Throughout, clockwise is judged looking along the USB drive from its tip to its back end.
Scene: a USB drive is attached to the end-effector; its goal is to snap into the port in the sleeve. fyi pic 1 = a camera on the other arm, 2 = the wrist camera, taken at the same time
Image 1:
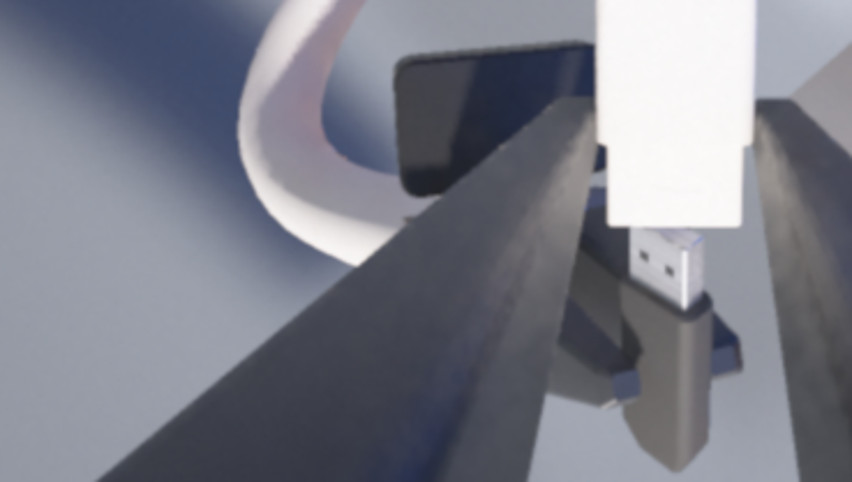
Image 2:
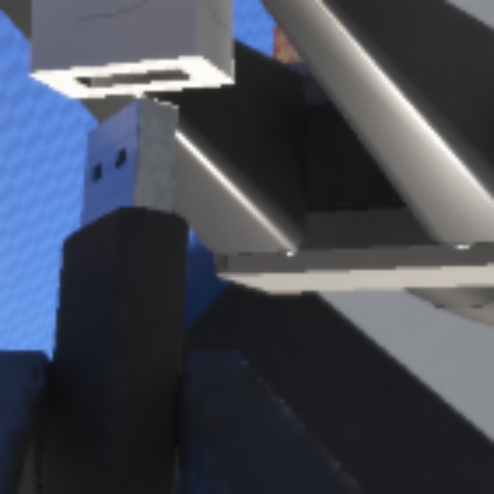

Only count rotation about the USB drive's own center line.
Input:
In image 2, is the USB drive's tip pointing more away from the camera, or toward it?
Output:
Away
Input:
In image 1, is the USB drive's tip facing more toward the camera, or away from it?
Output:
Toward
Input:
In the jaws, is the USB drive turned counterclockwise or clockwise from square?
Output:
Counterclockwise
